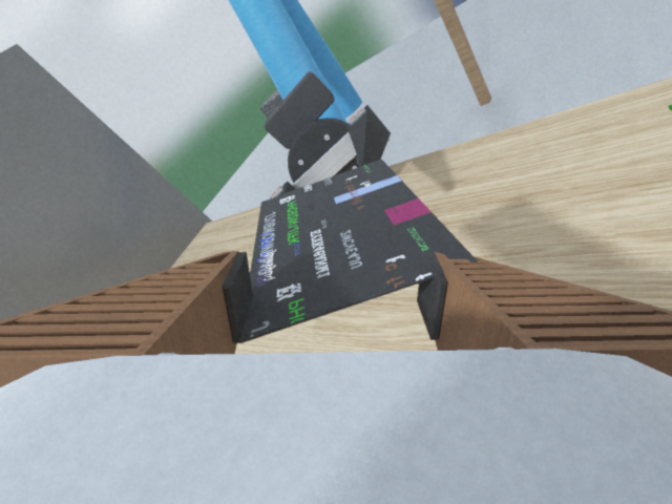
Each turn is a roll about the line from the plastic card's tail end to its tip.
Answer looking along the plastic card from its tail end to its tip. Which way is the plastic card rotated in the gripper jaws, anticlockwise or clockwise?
anticlockwise
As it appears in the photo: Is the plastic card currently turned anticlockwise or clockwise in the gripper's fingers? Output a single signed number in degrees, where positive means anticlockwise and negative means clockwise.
17
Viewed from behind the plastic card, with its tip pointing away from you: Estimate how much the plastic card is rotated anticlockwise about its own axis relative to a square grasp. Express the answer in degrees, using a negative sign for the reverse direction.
17
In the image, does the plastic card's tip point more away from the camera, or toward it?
away
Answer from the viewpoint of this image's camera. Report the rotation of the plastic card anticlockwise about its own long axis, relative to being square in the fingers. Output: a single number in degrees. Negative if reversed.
17
